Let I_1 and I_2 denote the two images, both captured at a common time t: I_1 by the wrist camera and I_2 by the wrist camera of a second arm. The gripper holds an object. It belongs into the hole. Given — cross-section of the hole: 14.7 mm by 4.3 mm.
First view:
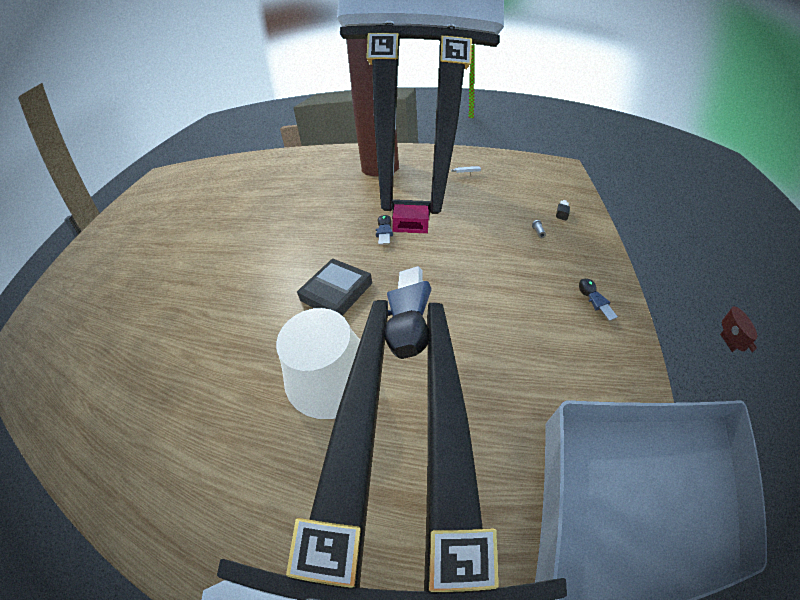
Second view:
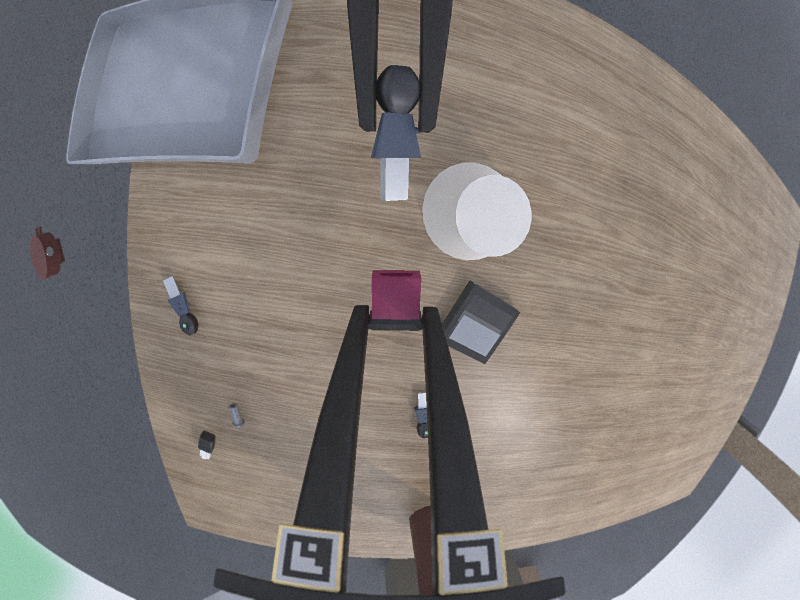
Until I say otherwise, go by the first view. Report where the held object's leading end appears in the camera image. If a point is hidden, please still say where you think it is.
(410, 271)

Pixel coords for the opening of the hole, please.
(410, 225)

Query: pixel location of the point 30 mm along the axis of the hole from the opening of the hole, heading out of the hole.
(408, 254)

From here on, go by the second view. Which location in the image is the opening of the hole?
(396, 274)

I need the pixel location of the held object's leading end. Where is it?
(395, 199)

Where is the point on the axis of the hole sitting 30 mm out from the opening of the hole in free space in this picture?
(397, 201)

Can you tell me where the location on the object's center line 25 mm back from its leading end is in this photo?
(396, 139)

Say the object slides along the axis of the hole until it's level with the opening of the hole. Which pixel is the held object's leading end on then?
(394, 265)

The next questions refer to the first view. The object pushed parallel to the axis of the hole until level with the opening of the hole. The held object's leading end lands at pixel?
(411, 242)

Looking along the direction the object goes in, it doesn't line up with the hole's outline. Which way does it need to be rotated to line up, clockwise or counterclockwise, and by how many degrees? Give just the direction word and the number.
clockwise 23

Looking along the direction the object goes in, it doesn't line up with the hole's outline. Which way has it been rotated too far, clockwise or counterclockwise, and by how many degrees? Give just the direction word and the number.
counterclockwise 23

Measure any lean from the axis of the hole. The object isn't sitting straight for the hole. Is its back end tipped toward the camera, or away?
Toward

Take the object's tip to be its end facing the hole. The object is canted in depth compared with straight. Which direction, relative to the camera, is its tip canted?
Away from the camera

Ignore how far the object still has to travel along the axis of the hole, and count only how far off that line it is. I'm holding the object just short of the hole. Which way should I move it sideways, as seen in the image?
Left.

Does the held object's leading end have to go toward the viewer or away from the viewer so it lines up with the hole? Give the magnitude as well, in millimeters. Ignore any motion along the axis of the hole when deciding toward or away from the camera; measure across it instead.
Toward, 10.6 mm

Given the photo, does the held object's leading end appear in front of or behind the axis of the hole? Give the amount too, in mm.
Behind, 10.6 mm
